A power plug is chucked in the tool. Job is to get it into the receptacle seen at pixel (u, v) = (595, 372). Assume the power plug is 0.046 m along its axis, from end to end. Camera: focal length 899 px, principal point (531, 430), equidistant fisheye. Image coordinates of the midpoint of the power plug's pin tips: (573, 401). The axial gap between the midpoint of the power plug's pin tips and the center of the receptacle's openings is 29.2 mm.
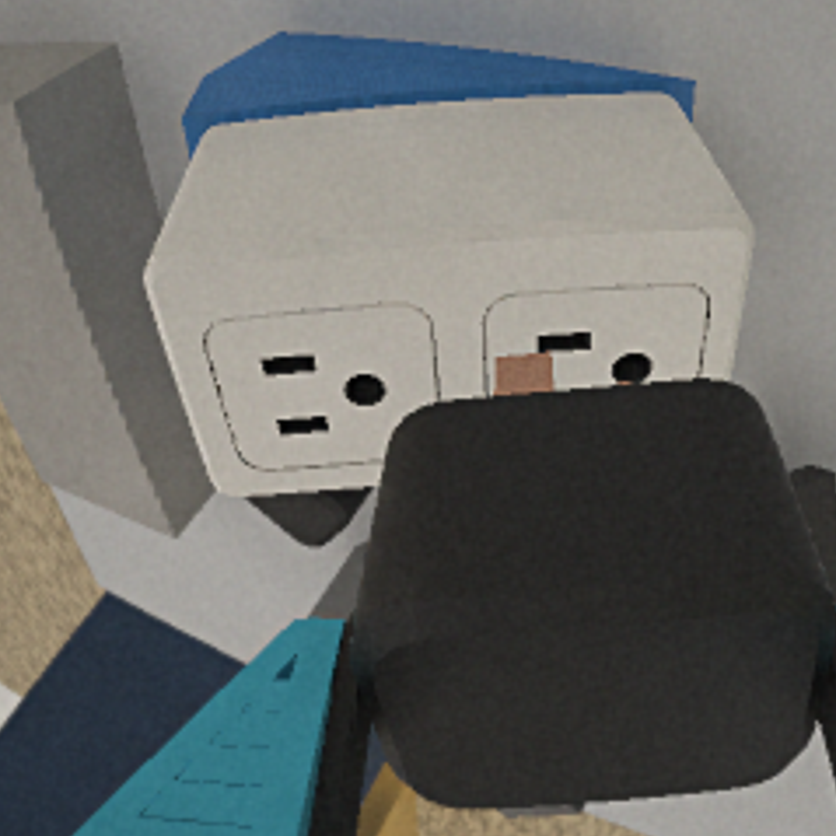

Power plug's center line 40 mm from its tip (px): (595, 668)
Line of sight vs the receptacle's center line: 41 degrees
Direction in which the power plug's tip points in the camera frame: [-0.01, -0.57, 0.82]
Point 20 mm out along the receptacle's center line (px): (618, 462)
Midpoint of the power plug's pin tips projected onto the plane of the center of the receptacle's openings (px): (542, 264)
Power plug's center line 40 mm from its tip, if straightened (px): (638, 705)
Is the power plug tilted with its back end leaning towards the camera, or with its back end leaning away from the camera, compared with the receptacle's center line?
Towards
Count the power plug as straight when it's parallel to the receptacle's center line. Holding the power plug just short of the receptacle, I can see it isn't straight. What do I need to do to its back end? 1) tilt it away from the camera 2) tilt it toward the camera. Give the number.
1
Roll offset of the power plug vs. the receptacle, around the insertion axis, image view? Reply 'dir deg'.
ccw 5
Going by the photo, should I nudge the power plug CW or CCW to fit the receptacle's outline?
Nudge it 5° CW.
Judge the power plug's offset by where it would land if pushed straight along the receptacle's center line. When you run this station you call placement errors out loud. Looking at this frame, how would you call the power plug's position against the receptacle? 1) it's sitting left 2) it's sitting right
1
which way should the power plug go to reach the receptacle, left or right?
right
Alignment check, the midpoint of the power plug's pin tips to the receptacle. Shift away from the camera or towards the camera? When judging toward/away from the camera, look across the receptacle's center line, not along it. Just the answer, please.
Away
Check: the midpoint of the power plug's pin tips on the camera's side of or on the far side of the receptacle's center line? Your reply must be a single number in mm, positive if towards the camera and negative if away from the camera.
22
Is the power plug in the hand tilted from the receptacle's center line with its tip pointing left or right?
Right
